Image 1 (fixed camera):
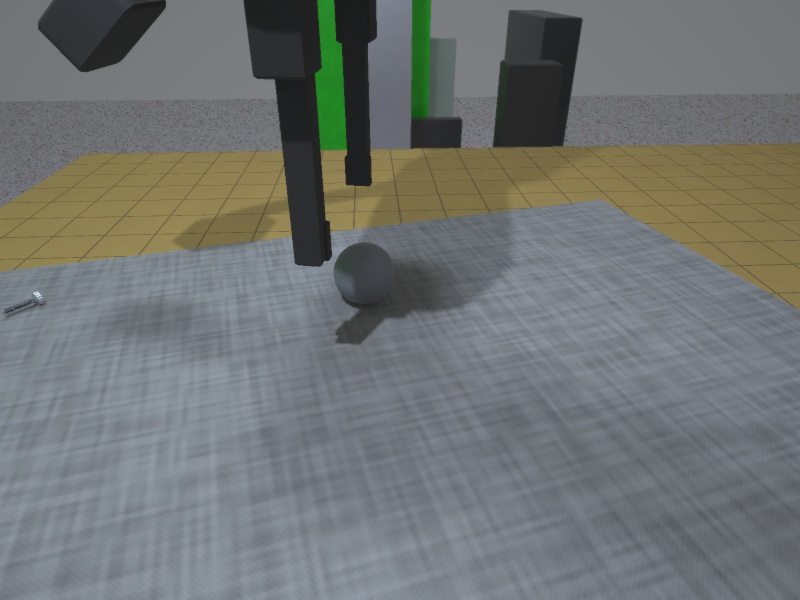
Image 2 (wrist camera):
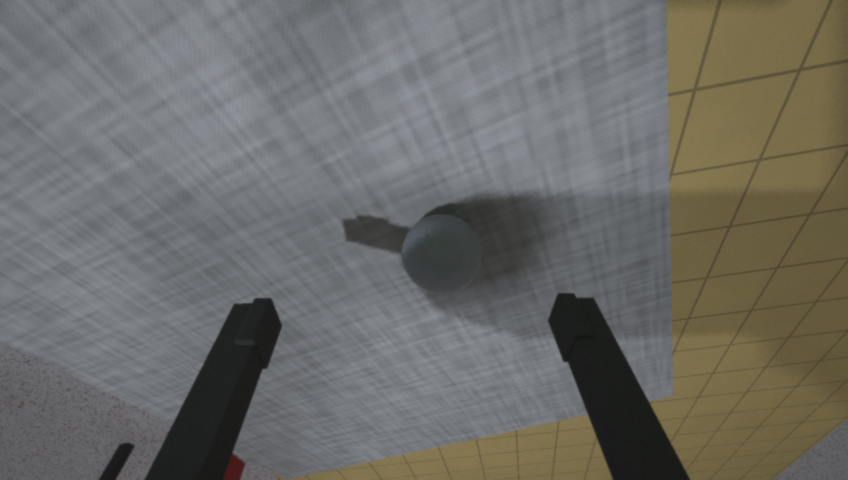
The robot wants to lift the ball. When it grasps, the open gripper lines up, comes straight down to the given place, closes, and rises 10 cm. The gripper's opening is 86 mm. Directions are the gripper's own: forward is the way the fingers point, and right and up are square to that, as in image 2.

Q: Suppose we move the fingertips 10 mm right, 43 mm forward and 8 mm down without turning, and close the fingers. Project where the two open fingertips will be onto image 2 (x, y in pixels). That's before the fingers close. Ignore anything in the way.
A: [336, 242] and [540, 240]

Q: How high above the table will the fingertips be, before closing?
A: 9 mm

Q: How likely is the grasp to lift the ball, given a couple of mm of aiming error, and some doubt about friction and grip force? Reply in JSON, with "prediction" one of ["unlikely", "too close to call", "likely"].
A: {"prediction": "likely"}

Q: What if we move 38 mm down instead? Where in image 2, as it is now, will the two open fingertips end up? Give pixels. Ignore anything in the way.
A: [303, 376] and [529, 371]

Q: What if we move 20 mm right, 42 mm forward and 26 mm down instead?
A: [364, 275] and [553, 272]

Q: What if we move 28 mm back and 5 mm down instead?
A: [250, 408] and [580, 400]

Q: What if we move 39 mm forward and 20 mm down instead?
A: [316, 270] and [513, 267]

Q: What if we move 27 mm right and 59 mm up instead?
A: [336, 123] and [741, 121]

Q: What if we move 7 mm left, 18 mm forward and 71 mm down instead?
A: [312, 380] and [492, 376]

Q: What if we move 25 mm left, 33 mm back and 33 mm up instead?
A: [36, 339] and [515, 330]

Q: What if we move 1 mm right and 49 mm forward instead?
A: [313, 220] and [517, 217]
